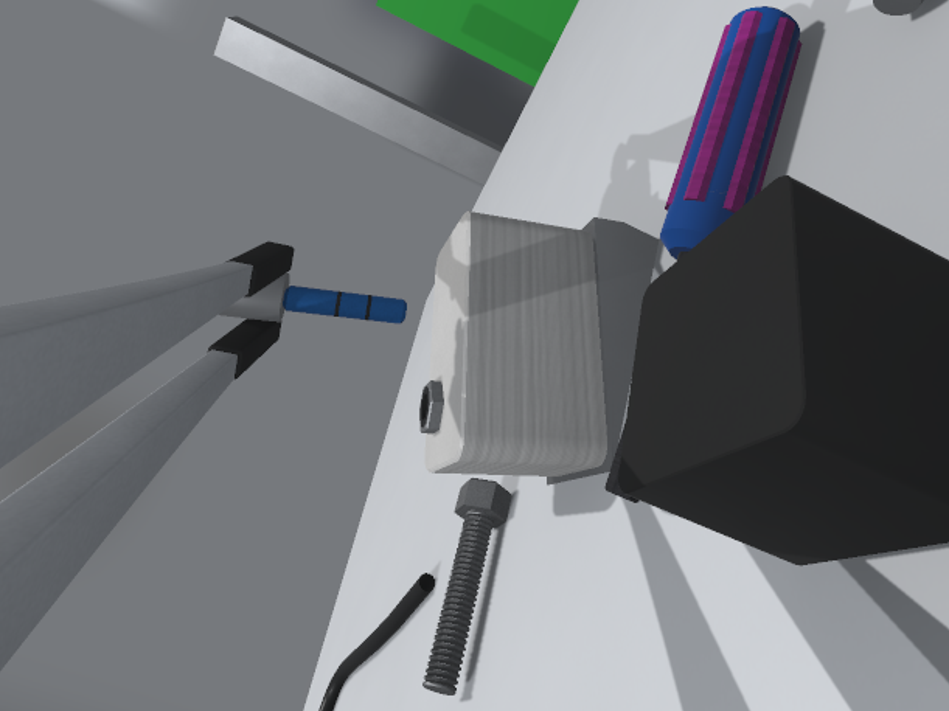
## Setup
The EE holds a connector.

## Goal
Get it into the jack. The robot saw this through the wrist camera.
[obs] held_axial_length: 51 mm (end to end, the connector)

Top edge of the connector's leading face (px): [406, 303]
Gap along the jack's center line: 10.0 mm
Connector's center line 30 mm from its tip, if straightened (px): [283, 298]
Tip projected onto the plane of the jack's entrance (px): [443, 316]
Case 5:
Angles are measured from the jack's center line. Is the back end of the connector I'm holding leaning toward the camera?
No.
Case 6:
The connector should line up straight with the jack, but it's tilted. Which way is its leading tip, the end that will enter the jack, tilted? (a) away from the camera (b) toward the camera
b
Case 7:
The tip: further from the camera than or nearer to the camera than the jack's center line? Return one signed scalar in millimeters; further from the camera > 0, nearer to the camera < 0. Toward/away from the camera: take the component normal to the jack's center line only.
-10.3
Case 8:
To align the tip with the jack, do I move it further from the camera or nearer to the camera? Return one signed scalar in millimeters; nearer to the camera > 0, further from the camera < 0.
-10.3
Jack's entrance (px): [424, 406]
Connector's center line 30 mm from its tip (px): [284, 297]
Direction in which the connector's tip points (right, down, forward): [0.96, 0.15, 0.22]
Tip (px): [405, 312]
